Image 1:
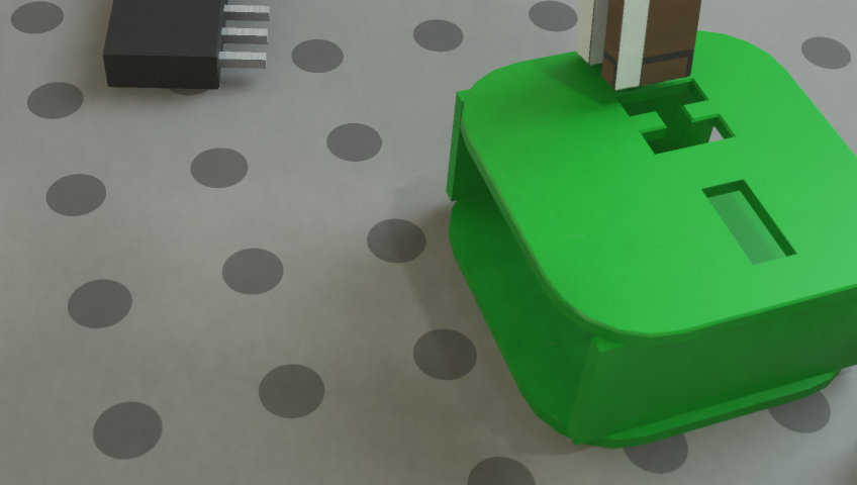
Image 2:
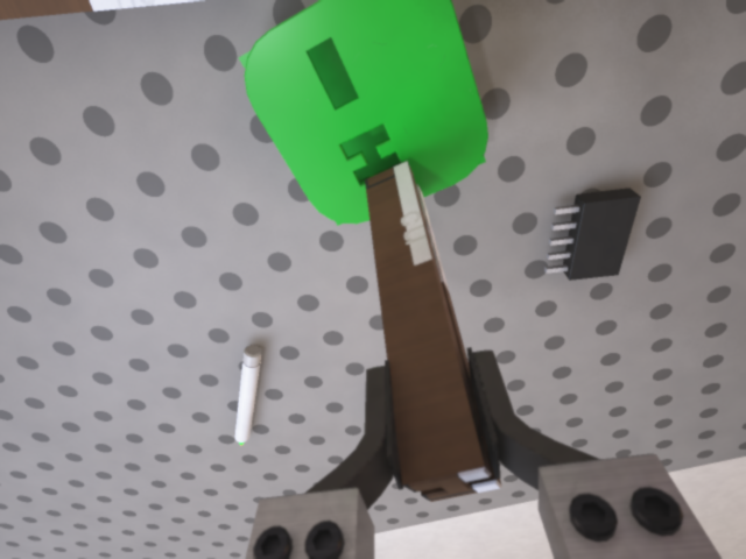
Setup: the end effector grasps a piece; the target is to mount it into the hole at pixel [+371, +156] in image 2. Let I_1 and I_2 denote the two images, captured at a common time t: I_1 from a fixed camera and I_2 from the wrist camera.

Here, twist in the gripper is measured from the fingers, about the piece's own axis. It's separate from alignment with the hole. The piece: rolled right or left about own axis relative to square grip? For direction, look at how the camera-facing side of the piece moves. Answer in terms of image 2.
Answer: Left
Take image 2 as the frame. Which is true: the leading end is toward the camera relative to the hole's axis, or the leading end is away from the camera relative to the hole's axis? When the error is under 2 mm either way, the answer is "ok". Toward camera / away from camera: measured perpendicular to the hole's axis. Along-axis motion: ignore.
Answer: Away
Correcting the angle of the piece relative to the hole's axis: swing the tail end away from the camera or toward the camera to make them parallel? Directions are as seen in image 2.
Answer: Toward
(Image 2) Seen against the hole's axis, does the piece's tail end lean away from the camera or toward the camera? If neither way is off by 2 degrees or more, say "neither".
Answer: Away
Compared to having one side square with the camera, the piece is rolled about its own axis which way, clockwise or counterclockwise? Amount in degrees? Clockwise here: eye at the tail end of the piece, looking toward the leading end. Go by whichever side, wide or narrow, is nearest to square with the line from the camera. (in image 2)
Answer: Counterclockwise, 13 degrees
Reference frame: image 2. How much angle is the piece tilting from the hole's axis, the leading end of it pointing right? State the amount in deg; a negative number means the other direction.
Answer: -3
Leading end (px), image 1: (632, 65)
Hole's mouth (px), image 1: (674, 115)
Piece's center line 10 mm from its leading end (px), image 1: (638, 15)
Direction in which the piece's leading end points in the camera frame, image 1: [-0.01, 0.81, 0.58]
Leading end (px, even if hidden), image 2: (394, 186)
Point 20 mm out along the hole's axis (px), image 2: (372, 180)
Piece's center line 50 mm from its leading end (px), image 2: (417, 301)
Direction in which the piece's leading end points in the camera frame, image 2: [-0.09, -0.75, 0.65]
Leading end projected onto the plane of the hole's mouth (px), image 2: (394, 184)
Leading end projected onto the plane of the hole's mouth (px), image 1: (630, 73)
